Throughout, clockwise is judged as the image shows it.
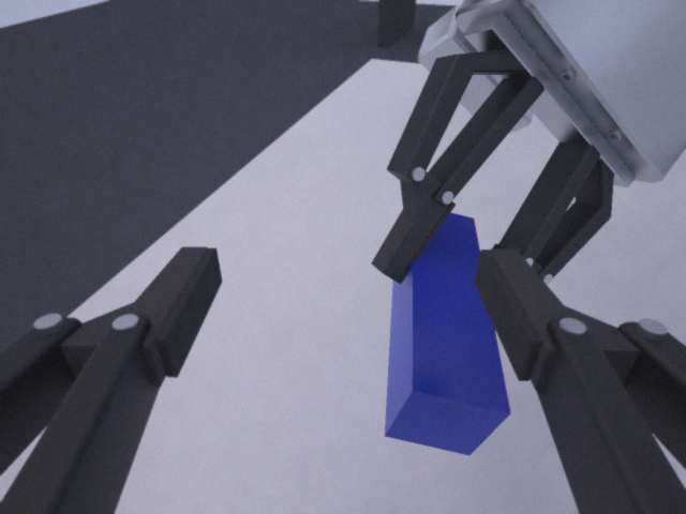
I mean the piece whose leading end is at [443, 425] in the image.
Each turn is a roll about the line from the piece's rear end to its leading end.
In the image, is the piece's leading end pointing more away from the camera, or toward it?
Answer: toward
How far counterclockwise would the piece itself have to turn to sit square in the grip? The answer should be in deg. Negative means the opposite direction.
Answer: -29
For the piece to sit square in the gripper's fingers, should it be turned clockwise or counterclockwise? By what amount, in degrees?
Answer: clockwise, 29°
